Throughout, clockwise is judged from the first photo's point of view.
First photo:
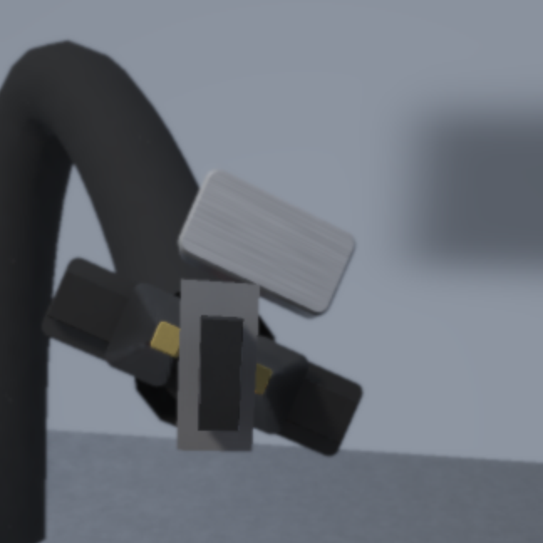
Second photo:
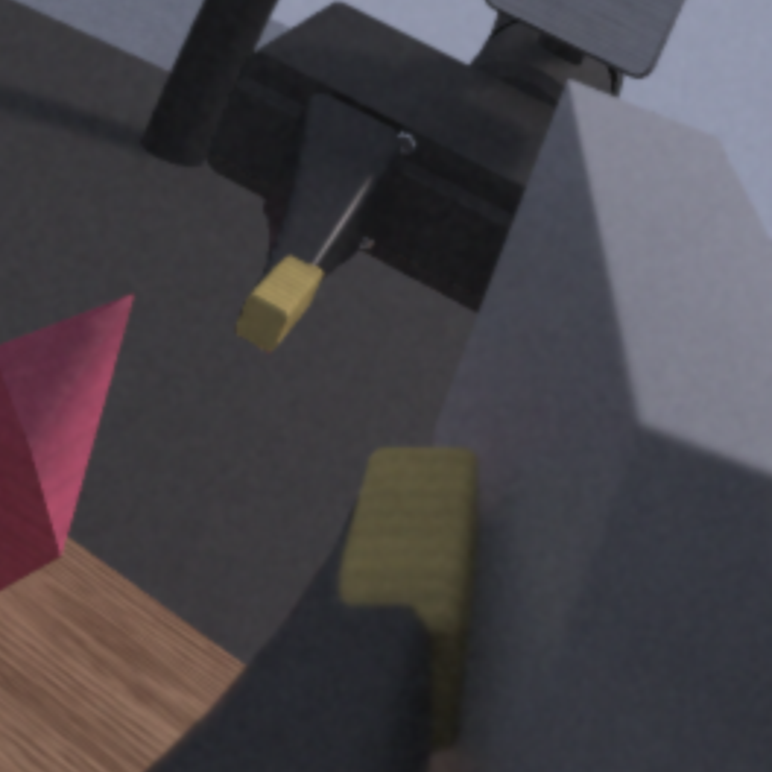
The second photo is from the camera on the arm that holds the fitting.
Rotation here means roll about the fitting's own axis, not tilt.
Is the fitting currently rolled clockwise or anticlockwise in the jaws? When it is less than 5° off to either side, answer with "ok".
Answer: anticlockwise
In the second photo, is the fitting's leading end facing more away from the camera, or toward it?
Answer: away
